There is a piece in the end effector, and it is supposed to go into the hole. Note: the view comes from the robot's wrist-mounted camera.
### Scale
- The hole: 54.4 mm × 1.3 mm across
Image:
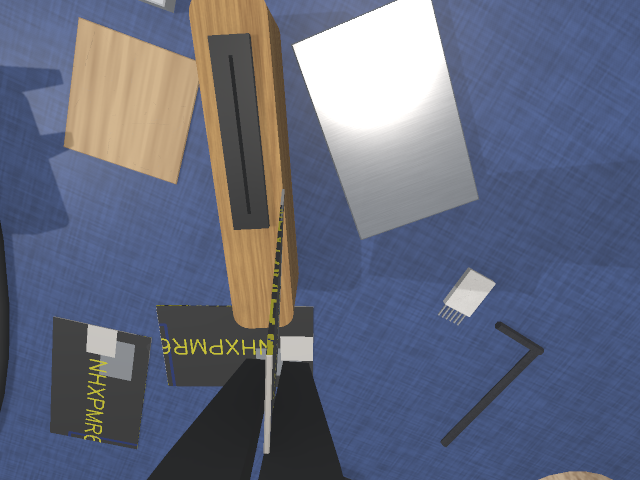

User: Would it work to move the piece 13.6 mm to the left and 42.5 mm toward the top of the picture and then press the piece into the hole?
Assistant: Not yet. Swing the piece's back end 4 degrees to the left and 3 degrees toward the top of the picture, pivoting on its leading end. Turn it 7 degrees anticlockwise, as seen from its back end. Then make that move, and guide it straight in.
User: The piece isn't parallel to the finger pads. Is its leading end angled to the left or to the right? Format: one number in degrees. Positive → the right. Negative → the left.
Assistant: -5
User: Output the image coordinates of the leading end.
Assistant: (280,259)
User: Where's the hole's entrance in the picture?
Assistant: (240,139)
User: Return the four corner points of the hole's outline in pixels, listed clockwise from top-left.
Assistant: (228,58), (232,58), (250,211), (247,211)
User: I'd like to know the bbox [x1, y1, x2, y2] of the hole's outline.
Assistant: [228, 58, 250, 211]
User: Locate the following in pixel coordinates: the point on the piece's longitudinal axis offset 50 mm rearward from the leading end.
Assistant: (274,346)
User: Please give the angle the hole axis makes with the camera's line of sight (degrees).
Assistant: 13 degrees
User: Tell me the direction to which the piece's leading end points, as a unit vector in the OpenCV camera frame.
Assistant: [-0.07, -0.38, 0.92]
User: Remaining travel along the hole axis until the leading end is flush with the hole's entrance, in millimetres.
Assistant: Unclear from nearly end-on: about 3 to 18 mm. A look from the side would settle it.
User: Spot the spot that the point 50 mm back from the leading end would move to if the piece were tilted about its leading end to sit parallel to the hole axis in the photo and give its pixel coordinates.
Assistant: (259,338)
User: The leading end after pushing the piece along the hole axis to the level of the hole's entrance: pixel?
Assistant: (282,251)
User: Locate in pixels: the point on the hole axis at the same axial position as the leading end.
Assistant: (235,141)
